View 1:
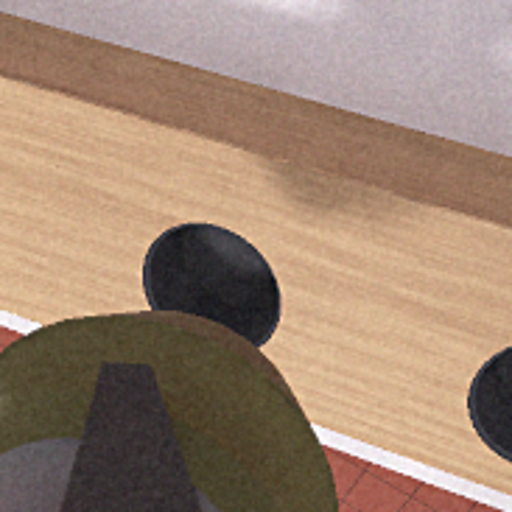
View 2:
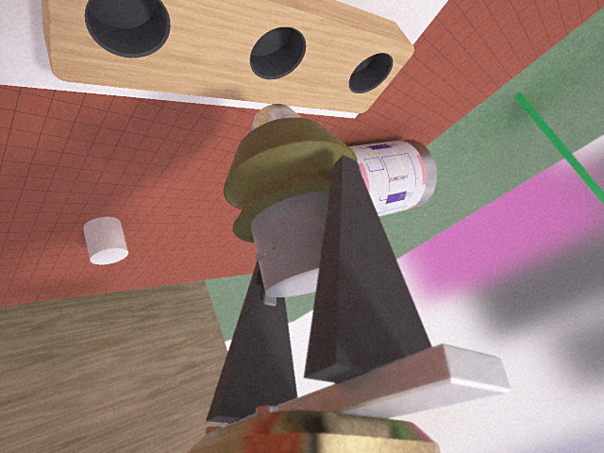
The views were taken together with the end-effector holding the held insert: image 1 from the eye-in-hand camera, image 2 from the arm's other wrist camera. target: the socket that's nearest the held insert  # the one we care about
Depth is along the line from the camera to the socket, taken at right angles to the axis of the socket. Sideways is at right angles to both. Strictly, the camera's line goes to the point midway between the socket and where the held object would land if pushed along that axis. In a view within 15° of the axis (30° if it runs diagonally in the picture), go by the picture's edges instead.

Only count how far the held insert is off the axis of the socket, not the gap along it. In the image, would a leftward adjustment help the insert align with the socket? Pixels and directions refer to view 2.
No

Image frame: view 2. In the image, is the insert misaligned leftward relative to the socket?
Yes

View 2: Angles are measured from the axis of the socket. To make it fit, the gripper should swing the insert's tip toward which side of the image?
Left

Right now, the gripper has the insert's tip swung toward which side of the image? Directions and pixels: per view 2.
Right
